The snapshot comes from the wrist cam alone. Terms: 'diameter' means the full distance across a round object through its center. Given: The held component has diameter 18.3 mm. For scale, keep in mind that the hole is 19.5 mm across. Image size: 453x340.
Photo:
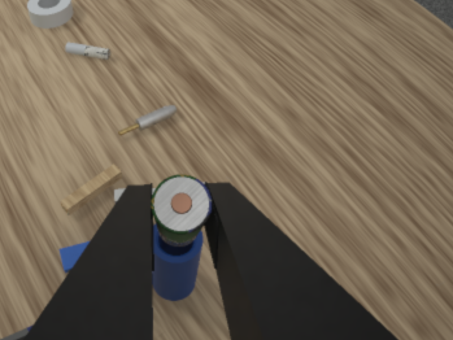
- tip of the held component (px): [178, 226]
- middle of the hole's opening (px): [176, 238]
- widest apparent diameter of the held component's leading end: 42 px
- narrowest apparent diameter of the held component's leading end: 41 px
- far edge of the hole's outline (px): [177, 222]
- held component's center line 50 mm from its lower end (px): [180, 210]
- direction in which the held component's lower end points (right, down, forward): [0.04, 0.32, 0.95]
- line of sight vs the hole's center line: 25 degrees
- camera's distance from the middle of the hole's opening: 24.7 cm
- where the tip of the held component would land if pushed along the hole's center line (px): [176, 263]
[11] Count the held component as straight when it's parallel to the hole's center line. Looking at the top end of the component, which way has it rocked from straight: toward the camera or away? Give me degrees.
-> Toward the camera, 21°
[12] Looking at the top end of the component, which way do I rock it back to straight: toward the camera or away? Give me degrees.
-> Away from the camera, 21°
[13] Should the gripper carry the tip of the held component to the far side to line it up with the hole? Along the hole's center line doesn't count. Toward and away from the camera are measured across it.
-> yes
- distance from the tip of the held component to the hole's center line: 0.0147 m
